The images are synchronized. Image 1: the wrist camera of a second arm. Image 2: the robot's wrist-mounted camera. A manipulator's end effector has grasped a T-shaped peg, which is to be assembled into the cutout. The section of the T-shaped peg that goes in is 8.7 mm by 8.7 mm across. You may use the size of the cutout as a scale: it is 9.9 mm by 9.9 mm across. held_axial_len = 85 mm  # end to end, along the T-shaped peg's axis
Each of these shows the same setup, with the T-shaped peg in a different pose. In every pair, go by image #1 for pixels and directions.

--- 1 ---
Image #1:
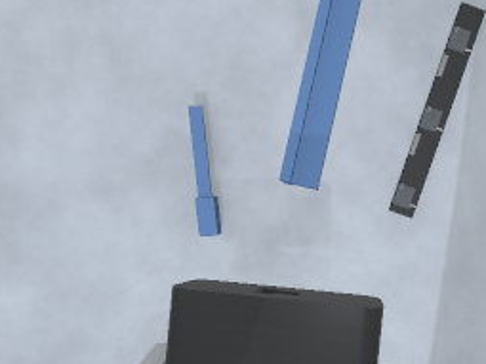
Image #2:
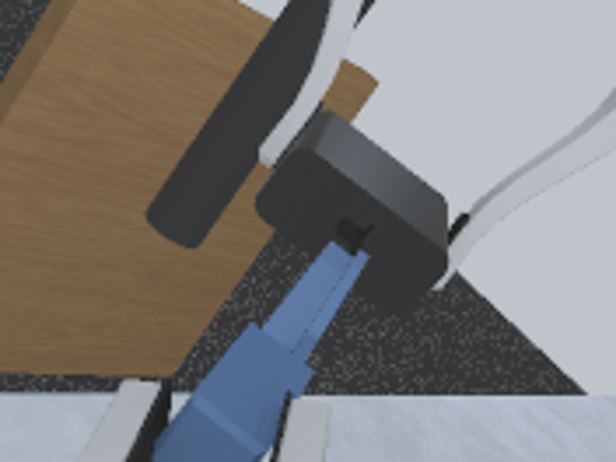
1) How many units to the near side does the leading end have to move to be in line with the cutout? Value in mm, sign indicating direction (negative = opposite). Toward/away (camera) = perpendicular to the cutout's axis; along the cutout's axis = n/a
-3.5

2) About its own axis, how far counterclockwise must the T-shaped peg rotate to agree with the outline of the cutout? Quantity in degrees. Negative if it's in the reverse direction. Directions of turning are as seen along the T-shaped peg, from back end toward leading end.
-1.7

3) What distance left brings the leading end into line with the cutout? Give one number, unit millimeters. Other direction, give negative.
2.4

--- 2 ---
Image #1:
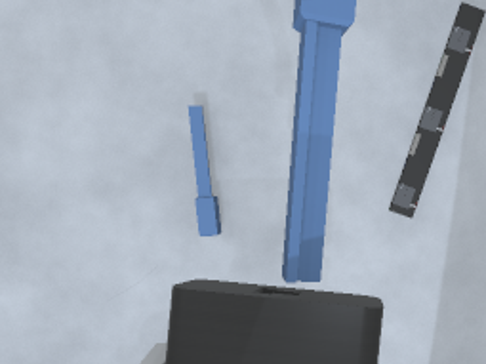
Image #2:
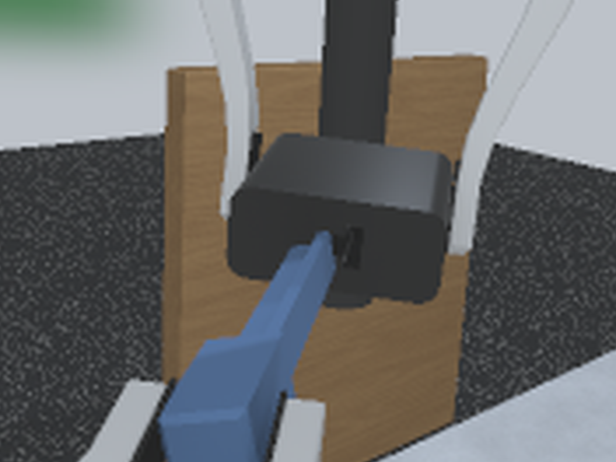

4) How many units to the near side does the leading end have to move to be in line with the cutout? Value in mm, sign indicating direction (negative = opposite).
0.1

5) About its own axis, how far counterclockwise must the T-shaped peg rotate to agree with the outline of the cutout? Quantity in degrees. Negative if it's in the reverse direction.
-15.7

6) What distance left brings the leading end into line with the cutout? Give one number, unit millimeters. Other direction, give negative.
5.2

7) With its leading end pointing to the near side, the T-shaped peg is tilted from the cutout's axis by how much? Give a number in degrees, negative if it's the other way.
-5.2
